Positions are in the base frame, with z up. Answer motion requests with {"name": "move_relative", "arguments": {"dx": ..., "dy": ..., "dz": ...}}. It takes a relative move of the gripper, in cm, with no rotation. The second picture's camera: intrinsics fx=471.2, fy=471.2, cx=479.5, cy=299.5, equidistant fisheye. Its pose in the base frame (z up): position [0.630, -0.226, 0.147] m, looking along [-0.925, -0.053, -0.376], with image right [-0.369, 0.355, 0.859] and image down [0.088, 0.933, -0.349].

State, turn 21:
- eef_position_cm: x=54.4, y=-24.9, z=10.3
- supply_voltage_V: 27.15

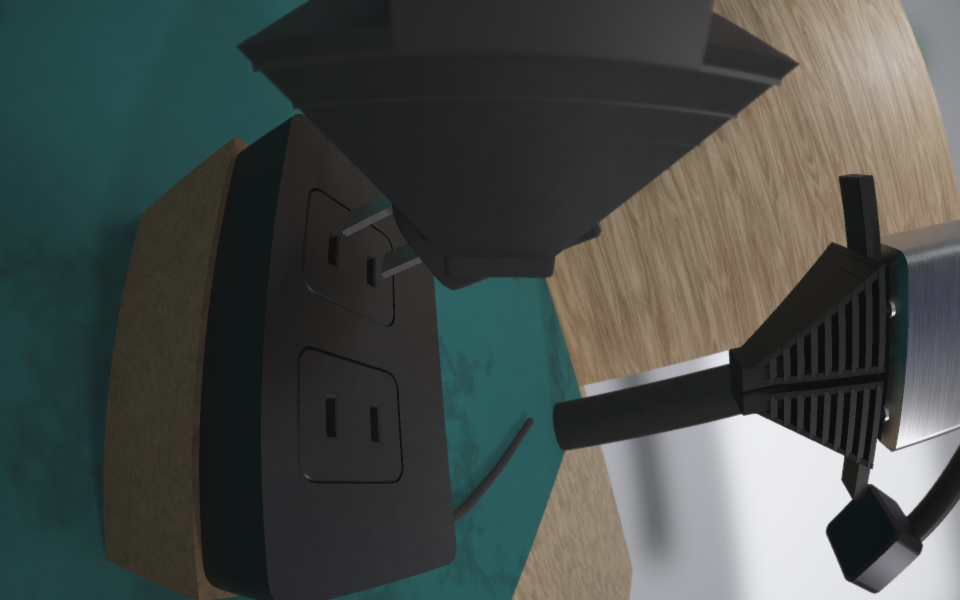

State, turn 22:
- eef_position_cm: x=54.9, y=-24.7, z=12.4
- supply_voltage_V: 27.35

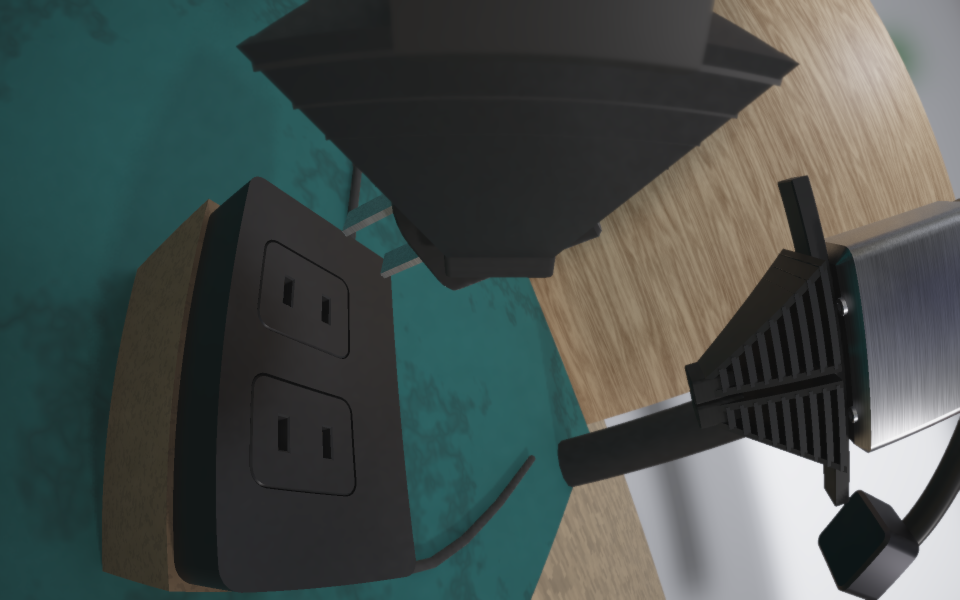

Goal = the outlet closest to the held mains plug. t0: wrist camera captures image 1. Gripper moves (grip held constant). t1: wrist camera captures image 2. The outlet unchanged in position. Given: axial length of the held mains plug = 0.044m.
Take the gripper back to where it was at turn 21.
{"name": "move_relative", "arguments": {"dx": -0.5, "dy": -0.2, "dz": -2.1}}
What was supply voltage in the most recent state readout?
27.35 V
